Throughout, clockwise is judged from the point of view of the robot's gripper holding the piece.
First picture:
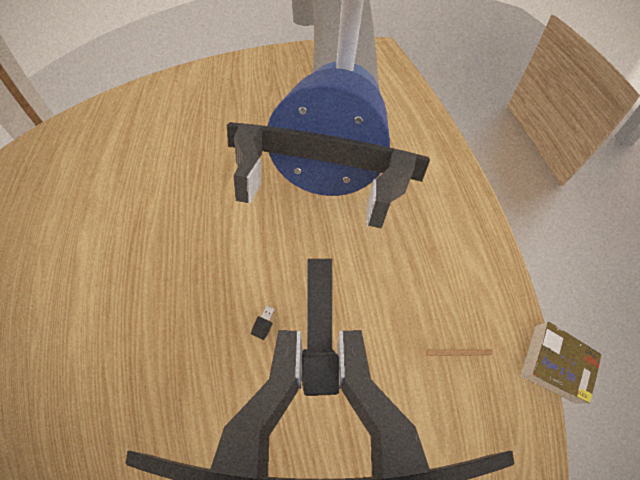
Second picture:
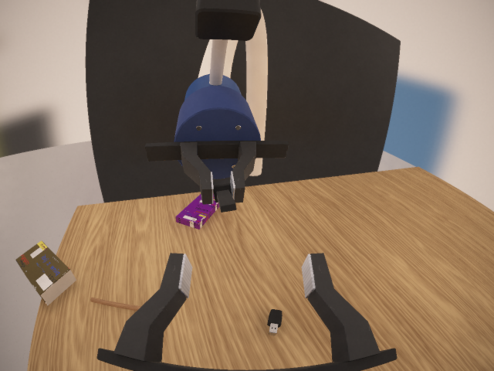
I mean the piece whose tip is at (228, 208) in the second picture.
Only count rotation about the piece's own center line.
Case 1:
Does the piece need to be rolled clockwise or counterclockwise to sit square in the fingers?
Counterclockwise
